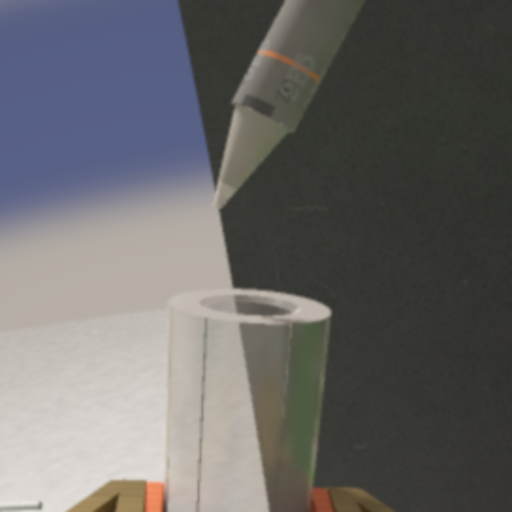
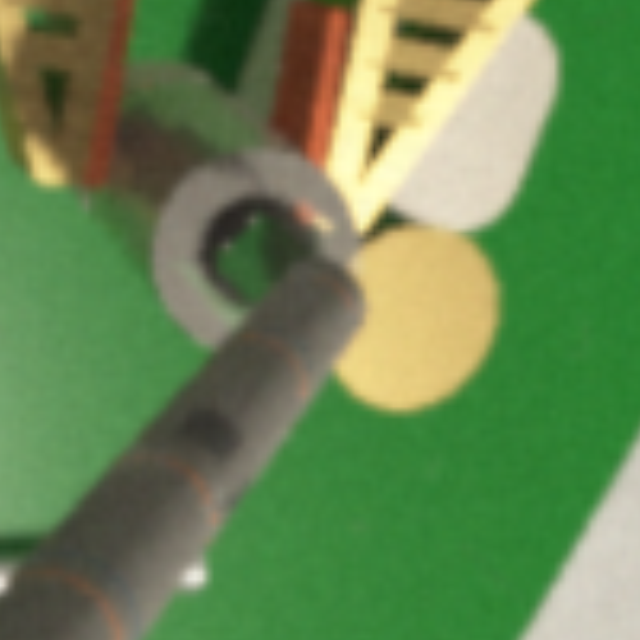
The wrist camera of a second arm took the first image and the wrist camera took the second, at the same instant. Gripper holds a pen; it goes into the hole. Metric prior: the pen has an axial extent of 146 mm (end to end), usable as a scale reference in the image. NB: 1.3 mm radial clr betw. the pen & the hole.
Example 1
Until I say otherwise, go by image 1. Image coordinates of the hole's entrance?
[249, 304]
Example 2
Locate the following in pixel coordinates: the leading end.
[216, 207]
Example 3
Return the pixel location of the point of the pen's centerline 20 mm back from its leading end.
[301, 45]
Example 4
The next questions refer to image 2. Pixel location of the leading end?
[342, 277]
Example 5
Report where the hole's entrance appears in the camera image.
[258, 253]
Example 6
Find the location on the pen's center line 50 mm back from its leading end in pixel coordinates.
[220, 429]
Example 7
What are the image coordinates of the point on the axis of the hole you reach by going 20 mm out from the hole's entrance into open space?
[317, 314]
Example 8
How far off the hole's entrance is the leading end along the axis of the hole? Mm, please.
10.8 mm
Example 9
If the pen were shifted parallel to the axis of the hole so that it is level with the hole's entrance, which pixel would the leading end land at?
[309, 246]
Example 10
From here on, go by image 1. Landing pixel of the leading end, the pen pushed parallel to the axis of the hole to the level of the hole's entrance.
[212, 305]
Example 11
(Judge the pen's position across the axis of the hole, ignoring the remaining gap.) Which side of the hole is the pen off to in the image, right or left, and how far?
Left, 4.1 mm
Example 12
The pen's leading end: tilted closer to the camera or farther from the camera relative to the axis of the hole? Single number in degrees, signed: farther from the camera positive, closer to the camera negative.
-4
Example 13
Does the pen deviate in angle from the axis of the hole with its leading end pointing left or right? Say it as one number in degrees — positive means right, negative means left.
-23
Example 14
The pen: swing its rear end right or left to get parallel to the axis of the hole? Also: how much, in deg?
left, 23°
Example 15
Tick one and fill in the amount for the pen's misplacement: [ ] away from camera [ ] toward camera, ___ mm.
Toward camera, 1.6 mm
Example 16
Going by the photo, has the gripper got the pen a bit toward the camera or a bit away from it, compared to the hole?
A bit toward the camera, 1.6 mm.
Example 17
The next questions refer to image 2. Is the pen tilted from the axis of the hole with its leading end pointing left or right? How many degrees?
right, 24°
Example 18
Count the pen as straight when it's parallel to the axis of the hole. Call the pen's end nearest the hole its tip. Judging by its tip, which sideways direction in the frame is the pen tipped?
Right
